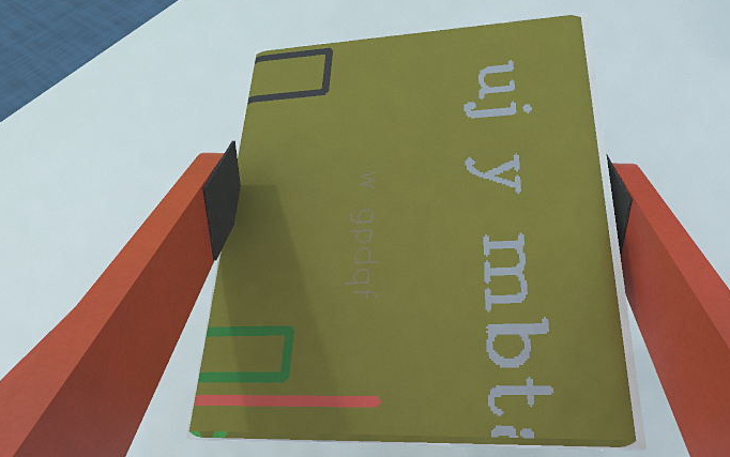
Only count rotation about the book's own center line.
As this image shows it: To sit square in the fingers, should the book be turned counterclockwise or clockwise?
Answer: Clockwise
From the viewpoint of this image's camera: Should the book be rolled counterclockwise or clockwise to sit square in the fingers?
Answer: Clockwise
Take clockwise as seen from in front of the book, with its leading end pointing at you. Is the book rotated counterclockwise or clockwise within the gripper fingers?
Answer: Clockwise
